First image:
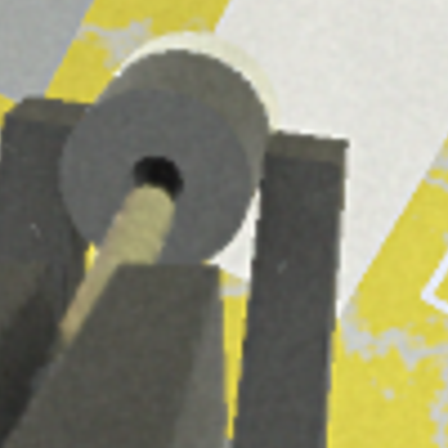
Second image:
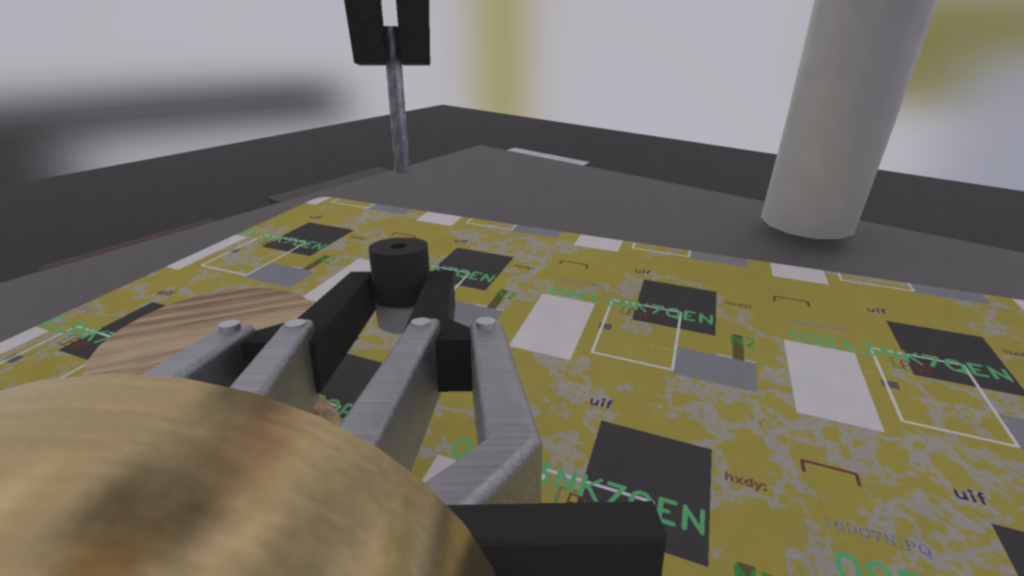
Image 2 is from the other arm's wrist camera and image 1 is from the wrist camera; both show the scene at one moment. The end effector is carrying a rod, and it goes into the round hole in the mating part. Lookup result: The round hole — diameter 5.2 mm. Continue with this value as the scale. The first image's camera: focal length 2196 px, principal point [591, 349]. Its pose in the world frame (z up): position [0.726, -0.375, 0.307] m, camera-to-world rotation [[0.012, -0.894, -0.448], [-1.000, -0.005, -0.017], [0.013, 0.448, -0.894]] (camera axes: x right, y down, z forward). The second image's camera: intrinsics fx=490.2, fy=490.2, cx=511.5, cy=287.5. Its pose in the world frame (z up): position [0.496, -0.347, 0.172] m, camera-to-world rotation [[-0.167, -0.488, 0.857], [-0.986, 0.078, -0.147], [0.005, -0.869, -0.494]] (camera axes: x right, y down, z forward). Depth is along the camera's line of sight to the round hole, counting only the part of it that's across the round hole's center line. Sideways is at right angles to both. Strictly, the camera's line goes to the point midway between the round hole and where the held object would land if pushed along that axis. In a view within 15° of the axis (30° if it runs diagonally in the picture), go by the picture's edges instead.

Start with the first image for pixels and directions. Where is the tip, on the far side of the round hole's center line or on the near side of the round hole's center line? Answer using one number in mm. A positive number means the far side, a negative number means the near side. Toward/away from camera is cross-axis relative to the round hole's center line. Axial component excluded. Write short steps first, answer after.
The first image: tip at [148, 211], round hole at [156, 181]
The second image: tip at [402, 171], round hole at [398, 245]
Let g be the gap along the axis, d the offset away from the first image's camera, and s the offset to the right in the first image
s ≈ 0.8 mm
In the first image it looks 2.6 mm out along the axis: 0.31 g + 0.95 d - 0.01 s = 2.6
In the second image it looks 22.8 mm out along the axis: 0.95 g - 0.24 d - 0.17 s = 22.8
Solving: g = 22.9 mm, d = -4.7 mm
Final answer: -4.7
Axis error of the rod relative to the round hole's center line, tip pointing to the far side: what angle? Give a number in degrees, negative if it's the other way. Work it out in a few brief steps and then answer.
Tip at [148, 211]
10 mm back along its center line: [130, 249]
If it were straight, that would be at [129, 244]
The difference has a component of 3.5 px to the far side
At about 11.26 px/mm, that's 3.5 / 11.26 = 0.3 mm
Its back end leans asin(0.3 / 10) = 2° that way, so its tip points to the near side
Final answer: -2
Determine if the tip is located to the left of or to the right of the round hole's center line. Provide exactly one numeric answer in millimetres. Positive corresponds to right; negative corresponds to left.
0.8
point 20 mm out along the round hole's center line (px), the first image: [121, 241]
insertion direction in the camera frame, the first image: [-0.03, -0.34, 0.94]
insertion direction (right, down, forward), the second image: [0.00, 0.92, 0.39]
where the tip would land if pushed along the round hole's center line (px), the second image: [408, 241]
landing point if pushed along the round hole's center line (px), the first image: [186, 146]
